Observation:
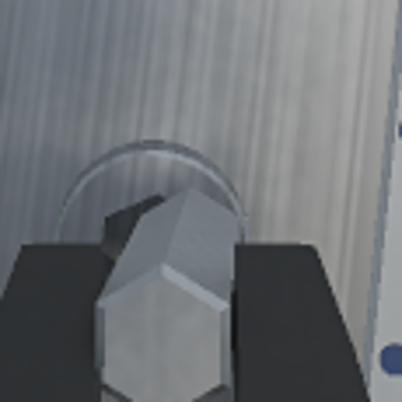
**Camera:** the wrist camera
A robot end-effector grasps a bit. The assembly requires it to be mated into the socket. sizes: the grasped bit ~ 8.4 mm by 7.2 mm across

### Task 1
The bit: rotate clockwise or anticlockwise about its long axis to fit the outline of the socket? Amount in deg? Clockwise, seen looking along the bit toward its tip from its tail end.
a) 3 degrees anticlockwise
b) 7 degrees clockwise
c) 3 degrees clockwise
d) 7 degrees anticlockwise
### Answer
b
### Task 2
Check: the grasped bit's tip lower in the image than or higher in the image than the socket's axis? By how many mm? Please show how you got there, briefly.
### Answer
Tip at [190, 244], socket at [151, 253]
Gap along the axis ≈ 2.0 mm
Pushed straight in, it lands at [190, 239]
Its miss has a component of 14.3 px toward the top of the picture
Scale that way ≈ 13.95 px/mm
Offset = 14.3 / 13.95 = 1.0 mm
Answer: 1.0 mm higher
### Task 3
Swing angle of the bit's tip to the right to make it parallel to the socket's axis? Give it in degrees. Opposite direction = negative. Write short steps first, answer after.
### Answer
Tip at [190, 244]
30 mm back along its center line: [169, 320]
If it were straight, that would be at [196, 346]
The difference has a component of 26.9 px to the left
At about 17.38 px/mm, that's 26.9 / 17.38 = 1.5 mm
Its tail end leans asin(1.5 / 30) = 3° that way, so its tip points to the right
Answer: -3
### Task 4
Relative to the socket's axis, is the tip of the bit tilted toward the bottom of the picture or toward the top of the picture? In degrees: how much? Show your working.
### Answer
Tip at [190, 244]
30 mm back along its center line: [169, 320]
If it were straight, that would be at [196, 346]
The difference has a component of 26.0 px toward the top of the picture
At about 18.3 px/mm, that's 26.0 / 18.3 = 1.4 mm
Its tail end leans asin(1.4 / 30) = 3° that way, so its tip points toward the bottom of the picture
Answer: 3 degrees down
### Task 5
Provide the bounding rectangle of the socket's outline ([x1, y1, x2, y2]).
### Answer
[98, 196, 204, 311]
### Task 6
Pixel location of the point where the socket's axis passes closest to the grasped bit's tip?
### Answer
[151, 259]
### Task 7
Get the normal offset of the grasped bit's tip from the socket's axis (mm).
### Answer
3.1
